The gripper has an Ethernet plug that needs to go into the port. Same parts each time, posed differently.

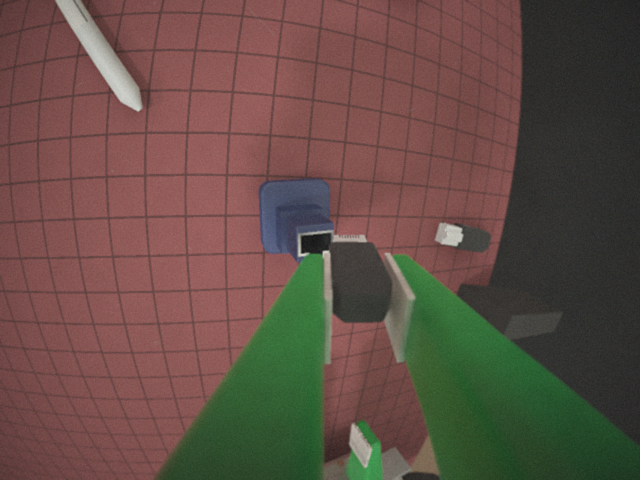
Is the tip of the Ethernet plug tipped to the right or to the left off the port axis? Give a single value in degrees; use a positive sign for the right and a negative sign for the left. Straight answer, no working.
21
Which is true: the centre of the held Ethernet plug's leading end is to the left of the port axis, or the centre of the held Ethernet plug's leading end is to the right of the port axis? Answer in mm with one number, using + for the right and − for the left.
11.7
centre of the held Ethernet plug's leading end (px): [348, 243]
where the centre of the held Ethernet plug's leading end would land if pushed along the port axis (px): [344, 240]
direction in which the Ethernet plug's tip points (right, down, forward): [0.01, -0.31, 0.95]

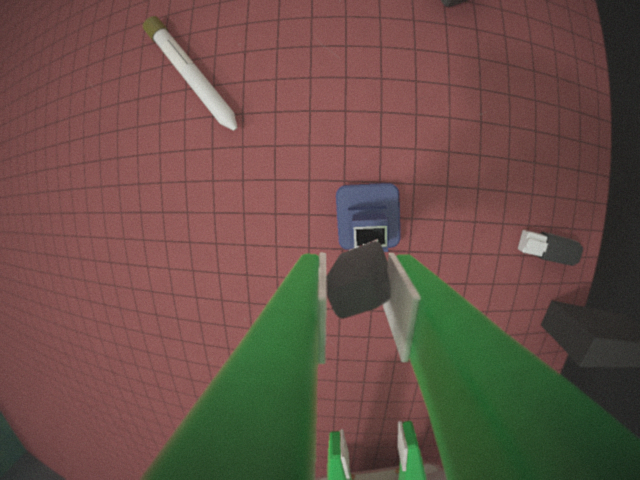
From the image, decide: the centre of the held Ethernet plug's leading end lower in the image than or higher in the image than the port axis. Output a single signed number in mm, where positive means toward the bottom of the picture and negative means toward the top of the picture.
3.1
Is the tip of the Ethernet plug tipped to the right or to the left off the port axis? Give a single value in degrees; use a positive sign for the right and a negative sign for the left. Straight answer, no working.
6
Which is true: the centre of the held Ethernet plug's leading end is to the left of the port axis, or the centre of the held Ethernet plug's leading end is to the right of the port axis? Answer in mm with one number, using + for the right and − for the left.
-2.2
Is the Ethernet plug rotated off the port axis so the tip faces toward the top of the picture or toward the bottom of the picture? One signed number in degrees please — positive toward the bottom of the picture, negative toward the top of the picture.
4
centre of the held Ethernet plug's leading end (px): [366, 252]
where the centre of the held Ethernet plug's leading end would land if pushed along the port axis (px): [365, 243]
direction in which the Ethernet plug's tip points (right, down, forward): [0.20, -0.18, 0.96]

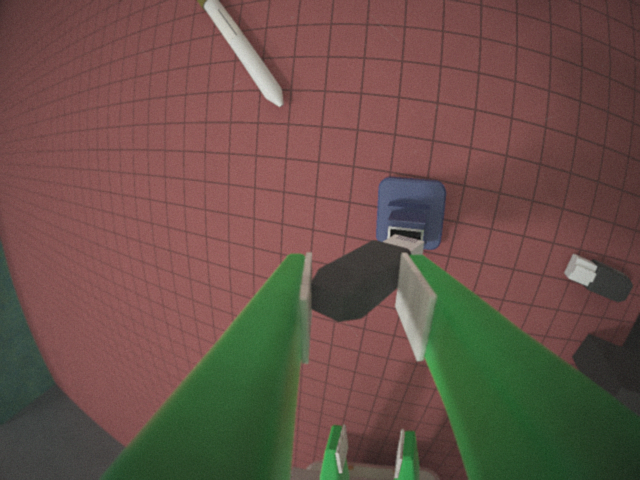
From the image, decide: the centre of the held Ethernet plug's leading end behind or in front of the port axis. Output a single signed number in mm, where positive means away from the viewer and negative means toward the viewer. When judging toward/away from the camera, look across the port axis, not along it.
-0.2
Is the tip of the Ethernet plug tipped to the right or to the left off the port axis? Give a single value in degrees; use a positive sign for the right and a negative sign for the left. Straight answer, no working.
21
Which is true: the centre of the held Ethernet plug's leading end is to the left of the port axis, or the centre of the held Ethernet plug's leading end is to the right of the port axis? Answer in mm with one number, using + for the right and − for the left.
1.8
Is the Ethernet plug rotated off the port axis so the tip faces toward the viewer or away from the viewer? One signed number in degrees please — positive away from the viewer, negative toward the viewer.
-3
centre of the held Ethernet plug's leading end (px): [408, 246]
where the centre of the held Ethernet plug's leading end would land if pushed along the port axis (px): [409, 239]
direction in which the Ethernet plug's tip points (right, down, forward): [0.64, -0.27, 0.72]
